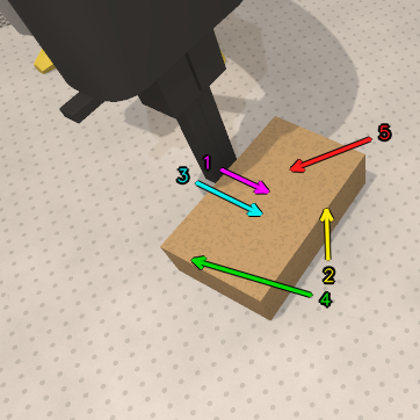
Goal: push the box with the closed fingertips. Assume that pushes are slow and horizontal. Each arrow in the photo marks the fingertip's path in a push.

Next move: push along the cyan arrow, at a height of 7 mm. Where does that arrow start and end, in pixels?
From (197, 183) to (259, 213)

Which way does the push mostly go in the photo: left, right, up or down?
right

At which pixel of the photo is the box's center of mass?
(273, 211)

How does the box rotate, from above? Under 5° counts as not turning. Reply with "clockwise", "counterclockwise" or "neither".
neither
